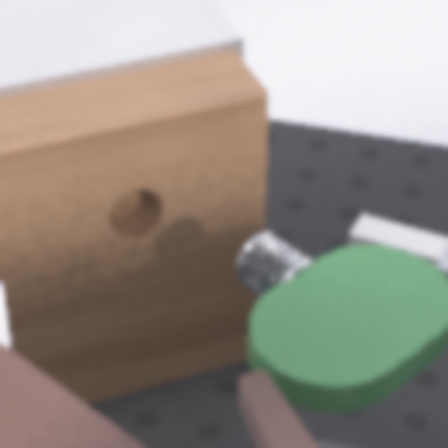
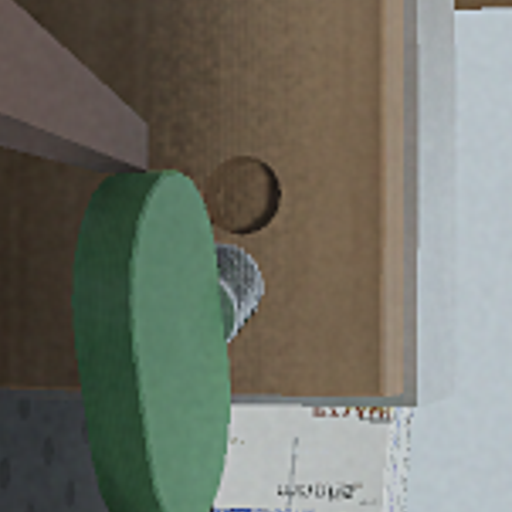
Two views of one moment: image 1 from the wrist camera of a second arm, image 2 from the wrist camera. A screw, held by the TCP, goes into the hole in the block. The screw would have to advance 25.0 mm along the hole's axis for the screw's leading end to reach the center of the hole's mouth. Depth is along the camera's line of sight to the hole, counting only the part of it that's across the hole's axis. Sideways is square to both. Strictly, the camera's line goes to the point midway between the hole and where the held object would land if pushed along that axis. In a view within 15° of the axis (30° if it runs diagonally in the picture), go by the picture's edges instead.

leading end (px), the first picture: (255, 257)
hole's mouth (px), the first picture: (136, 214)
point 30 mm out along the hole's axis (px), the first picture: (200, 313)
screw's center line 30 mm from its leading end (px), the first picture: (388, 348)
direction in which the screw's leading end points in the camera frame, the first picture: [-0.71, -0.54, 0.45]
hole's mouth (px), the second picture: (242, 195)
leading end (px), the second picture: (222, 282)
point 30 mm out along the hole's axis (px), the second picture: (173, 170)
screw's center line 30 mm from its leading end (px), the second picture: (132, 381)
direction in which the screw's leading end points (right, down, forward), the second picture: [0.24, -0.27, 0.93]
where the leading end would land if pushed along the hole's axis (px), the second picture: (274, 289)
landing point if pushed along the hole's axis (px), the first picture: (199, 178)
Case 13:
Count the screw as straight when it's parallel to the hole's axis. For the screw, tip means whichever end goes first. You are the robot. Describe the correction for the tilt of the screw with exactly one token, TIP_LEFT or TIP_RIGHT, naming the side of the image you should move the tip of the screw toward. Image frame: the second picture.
TIP_LEFT
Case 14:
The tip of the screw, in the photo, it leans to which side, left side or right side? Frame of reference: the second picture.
right
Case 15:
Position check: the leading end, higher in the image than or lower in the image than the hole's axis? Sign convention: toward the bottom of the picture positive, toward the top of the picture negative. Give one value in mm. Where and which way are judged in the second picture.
12.3
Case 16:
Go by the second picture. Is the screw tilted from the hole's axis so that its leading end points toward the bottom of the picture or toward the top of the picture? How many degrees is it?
up, 21 degrees
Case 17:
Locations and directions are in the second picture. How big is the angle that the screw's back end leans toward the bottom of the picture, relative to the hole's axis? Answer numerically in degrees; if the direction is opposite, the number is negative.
21
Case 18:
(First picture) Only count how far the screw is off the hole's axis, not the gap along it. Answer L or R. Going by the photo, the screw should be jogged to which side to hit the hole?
L
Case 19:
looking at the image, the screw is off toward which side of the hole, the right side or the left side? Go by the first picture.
the right side
